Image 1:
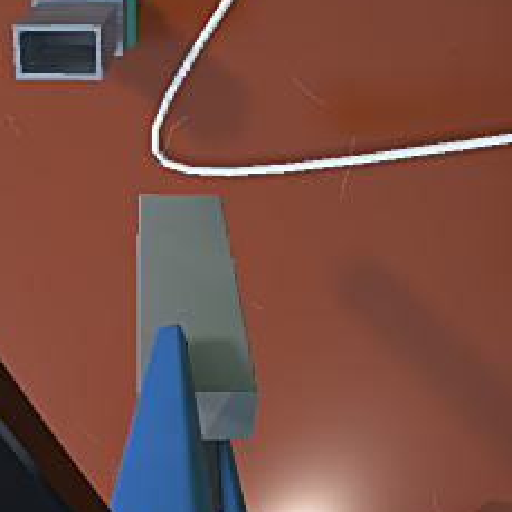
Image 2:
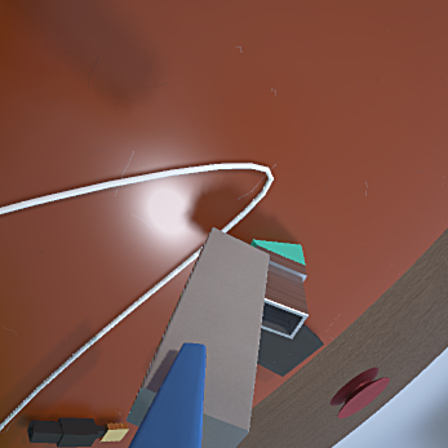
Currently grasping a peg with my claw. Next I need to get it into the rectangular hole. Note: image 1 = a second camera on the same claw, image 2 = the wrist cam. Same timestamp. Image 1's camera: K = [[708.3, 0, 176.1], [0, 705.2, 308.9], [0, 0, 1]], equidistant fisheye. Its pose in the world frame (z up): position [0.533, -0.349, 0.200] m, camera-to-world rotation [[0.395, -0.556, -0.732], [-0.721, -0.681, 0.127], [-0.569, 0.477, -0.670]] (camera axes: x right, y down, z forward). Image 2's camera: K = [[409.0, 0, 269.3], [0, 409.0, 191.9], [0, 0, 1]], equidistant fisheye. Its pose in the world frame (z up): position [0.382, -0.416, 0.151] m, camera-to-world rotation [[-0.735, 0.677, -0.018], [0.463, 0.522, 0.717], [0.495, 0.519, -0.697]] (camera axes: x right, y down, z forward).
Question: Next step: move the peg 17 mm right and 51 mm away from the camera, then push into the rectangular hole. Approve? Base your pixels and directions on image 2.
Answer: No. Tilt the peg's tail end 4 degrees right and 2 degrees away from the camera, pivoting on its tip. Then make that move, and slide it straight in.
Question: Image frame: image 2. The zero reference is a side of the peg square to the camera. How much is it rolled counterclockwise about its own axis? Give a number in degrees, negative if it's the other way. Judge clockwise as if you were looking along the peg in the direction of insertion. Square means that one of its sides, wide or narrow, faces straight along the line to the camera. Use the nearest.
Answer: -11
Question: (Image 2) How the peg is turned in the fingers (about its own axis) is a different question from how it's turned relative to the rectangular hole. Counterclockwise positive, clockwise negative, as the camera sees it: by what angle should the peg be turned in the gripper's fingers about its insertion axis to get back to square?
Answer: 24°
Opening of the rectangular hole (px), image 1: (57, 52)
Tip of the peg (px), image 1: (178, 215)
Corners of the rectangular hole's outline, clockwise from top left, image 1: (18, 31), (95, 31), (96, 74), (21, 74)
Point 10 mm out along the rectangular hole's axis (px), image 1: (50, 62)
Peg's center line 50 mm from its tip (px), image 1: (188, 326)
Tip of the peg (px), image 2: (233, 255)
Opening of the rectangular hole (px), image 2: (276, 319)
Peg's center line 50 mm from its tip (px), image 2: (208, 343)
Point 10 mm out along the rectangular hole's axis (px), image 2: (276, 332)
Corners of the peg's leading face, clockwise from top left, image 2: (212, 226), (270, 254), (253, 282), (198, 255)
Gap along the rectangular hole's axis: 28 mm
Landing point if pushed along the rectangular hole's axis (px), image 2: (237, 222)
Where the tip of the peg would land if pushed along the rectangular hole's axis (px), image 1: (182, 173)
